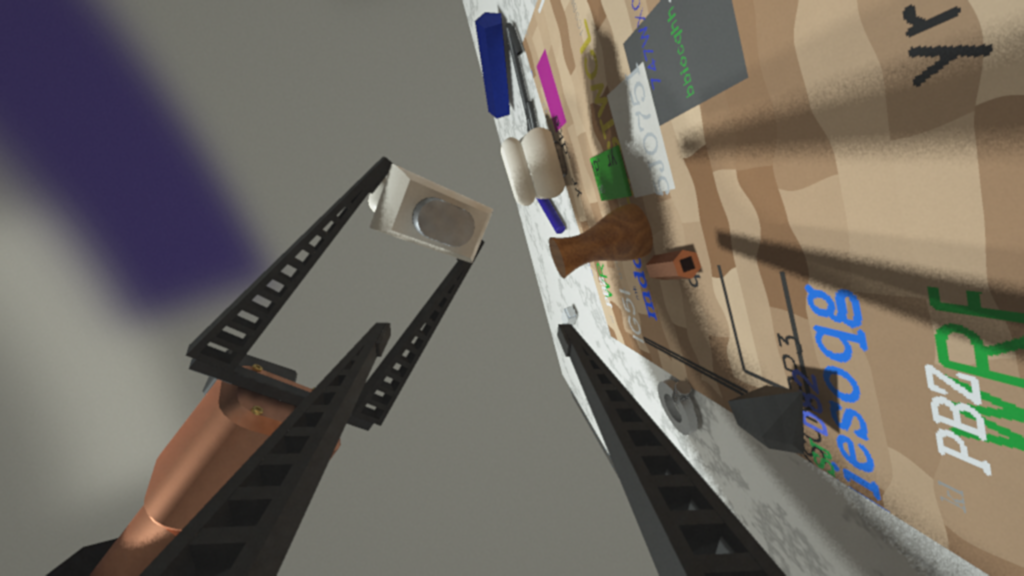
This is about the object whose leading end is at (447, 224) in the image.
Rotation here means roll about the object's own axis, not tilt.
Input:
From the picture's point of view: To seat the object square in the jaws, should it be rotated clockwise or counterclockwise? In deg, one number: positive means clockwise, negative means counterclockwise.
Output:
17
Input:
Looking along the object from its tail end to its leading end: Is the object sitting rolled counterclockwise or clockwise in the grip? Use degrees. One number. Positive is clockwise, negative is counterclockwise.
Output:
17
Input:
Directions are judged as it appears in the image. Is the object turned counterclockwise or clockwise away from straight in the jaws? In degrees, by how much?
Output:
17° counterclockwise
